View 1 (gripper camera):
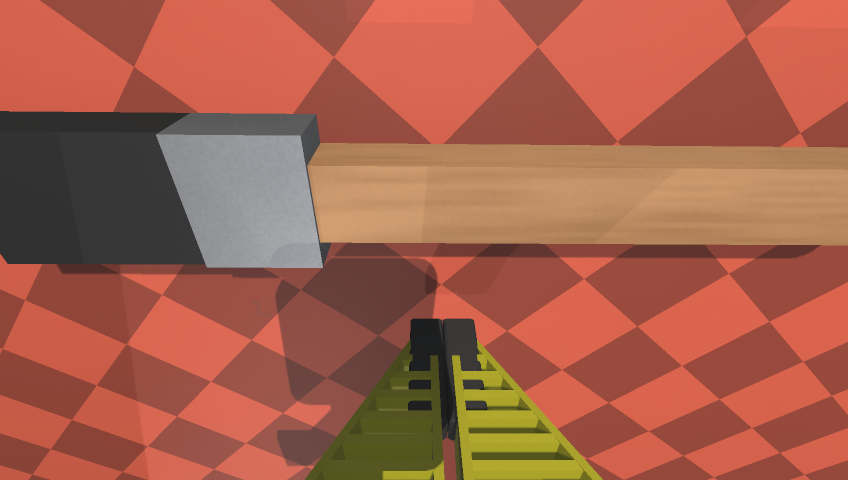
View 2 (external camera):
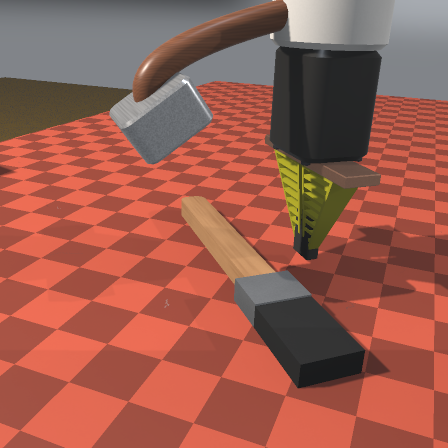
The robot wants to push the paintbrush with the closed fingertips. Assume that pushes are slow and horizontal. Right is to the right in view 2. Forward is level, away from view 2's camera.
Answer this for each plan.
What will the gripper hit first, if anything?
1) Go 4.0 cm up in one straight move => Nothing
